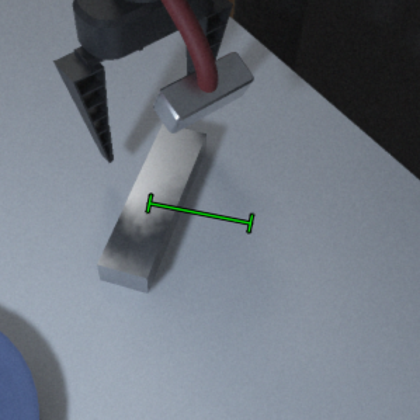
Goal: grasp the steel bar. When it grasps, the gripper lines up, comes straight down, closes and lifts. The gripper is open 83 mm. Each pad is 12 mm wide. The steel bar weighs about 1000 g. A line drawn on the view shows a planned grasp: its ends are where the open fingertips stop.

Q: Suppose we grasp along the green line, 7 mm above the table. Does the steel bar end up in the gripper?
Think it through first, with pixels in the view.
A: Open fingertips: (149, 203) and (250, 223)
Way in: a finger hits the steel bar at (150, 186).
Answer: No.
